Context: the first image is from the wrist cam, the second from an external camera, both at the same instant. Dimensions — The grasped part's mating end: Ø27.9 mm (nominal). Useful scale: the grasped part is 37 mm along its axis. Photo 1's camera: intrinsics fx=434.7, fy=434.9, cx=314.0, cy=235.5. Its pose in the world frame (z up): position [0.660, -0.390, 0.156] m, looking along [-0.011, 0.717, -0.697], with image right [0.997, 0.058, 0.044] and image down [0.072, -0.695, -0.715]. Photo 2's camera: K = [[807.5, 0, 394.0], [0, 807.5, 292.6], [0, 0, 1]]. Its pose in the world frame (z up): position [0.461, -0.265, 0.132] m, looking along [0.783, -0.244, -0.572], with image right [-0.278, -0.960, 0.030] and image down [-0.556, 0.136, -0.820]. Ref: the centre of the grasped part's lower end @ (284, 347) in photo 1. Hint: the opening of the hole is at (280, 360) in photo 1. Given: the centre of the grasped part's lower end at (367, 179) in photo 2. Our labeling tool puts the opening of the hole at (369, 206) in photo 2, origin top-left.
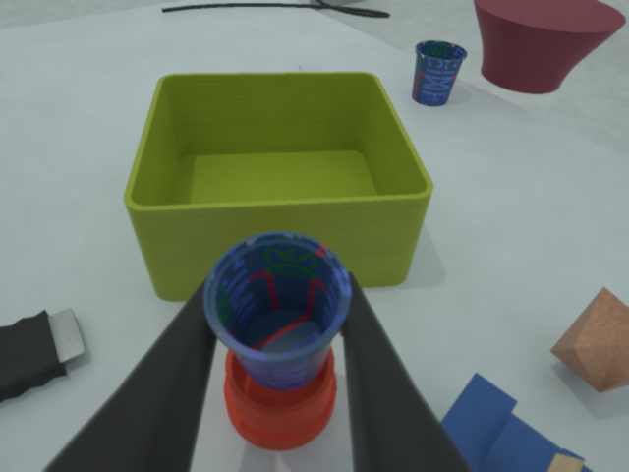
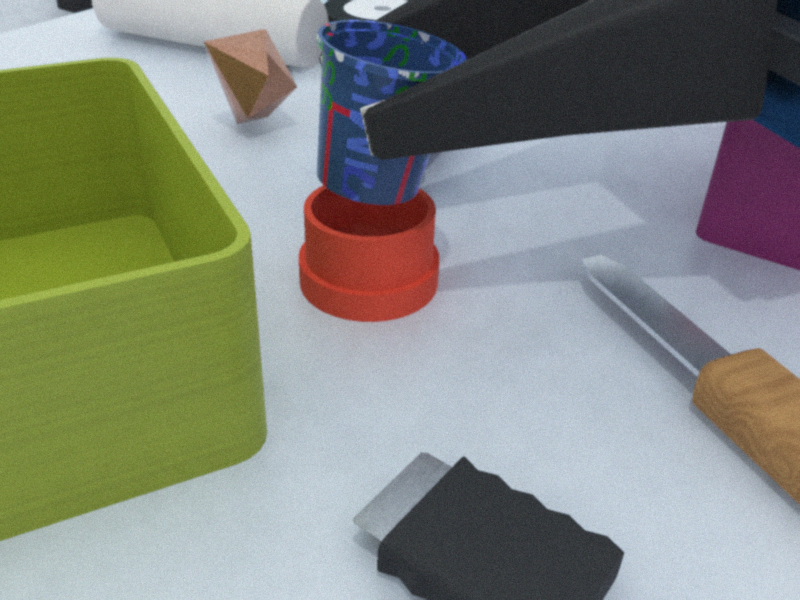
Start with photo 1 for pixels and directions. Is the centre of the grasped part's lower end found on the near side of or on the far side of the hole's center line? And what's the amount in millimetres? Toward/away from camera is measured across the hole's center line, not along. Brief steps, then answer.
Photo 1: lower end at (284, 347), hole at (280, 360)
Photo 2: lower end at (367, 179), hole at (369, 206)
Let g be the gap along the axis, d the offset away from photo 1's camera, and s the offset to the right in photo 1
s ≈ 1.3 mm
In photo 1 it looks 3.9 mm out along the axis: 0.5 g + 0.87 d - 0.01 s = 3.9
In photo 2 it looks 7.2 mm out along the axis: 0.88 g - 0.18 d + 0.45 s = 7.2
Solving: g = 7.5 mm, d = 0.2 mm
Final answer: far side, 0.2 mm
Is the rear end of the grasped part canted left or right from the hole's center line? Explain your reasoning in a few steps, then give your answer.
Lower end at (284, 347)
30 mm back along its center line: (279, 302)
If it were straight, that would be at (283, 288)
The difference has a component of 4.7 px left
At about 3.72 px/mm, that's 4.7 / 3.72 = 1.3 mm
Its rear end leans asin(1.3 / 30) = 2° that way, so its lower end points right
Final answer: left
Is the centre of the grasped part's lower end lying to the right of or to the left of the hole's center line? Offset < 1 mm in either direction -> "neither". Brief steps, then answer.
Lower end at (284, 347), hole at (280, 360)
Gap along the axis ≈ 7.6 mm
Pushed straight in, it lands at (284, 359)
Its miss has a component of 4.0 px right
Scale that way ≈ 3.01 px/mm
Offset = 4.0 / 3.01 = 1.3 mm
Final answer: right
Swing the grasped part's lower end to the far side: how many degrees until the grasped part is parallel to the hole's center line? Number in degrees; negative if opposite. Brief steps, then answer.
If it were straight, the grasped part would be seen about 31° from end-on
It's seen about 23° from end-on
Its rear end leans 31 - 23 = 8° to the near side, so its lower end points to the far side
Final answer: -8
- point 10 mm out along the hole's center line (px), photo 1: (279, 343)
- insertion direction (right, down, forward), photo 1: [-0.04, 0.72, 0.70]
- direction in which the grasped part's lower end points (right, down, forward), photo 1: [-0.01, 0.60, 0.80]
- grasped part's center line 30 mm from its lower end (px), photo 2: (387, 72)
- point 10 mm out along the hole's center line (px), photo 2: (370, 173)
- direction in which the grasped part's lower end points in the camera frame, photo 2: [-0.19, 0.82, 0.54]
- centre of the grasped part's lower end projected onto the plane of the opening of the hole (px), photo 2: (367, 204)
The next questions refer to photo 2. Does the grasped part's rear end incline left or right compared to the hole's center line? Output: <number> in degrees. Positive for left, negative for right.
-9
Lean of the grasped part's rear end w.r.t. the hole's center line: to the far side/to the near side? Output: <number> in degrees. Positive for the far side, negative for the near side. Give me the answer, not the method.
1
